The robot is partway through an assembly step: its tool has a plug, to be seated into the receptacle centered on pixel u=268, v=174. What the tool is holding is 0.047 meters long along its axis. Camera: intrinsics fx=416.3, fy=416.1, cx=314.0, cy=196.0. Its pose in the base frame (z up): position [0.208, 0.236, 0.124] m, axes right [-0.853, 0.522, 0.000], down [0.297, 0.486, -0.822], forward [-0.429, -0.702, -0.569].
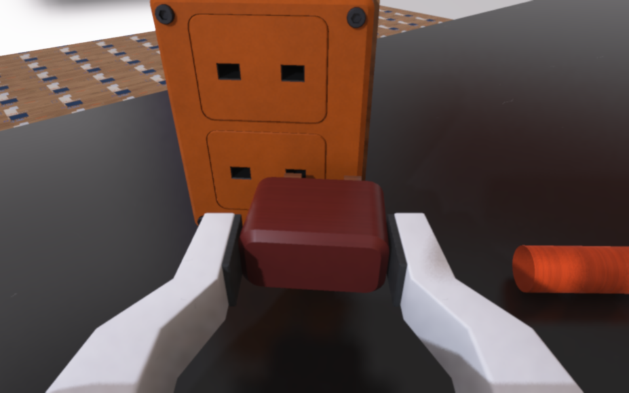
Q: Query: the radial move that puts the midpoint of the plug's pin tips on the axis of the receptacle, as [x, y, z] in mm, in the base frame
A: [17.8, -13.0, -3.5]
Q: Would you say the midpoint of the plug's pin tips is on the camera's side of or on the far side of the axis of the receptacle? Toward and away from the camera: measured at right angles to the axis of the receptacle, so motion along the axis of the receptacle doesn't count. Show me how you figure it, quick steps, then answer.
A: Tip at (322, 178), receptacle at (268, 174)
Gap along the axis ≈ 6.9 mm
Pushed straight in, it lands at (323, 168)
Its miss has a component of 17.7 px towards the camera
Scale that way ≈ 2.17 px/mm
Offset = 17.7 / 2.17 = 8.2 mm
Final answer: Camera's side
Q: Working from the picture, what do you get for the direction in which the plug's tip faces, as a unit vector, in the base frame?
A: [-0.59, -0.81, 0.00]
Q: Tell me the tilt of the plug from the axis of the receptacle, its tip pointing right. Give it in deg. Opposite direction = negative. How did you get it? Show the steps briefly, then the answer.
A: Tip at (322, 178)
30 mm back along its center line: (316, 229)
If it were straight, that would be at (316, 229)
The difference has a component of 0.0 px right
At about 3.17 px/mm, that's 0.0 / 3.17 = 0.0 mm
Its rear end leans asin(0.0 / 30) = 0° that way
Final answer: 0
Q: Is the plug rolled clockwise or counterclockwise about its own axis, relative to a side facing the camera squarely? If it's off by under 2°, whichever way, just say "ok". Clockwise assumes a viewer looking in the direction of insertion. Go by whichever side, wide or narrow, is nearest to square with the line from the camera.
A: Counterclockwise
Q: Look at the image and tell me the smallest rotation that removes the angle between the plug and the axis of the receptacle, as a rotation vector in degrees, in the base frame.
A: [0, 0, 0]
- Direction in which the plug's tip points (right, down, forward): [0.08, -0.57, 0.82]
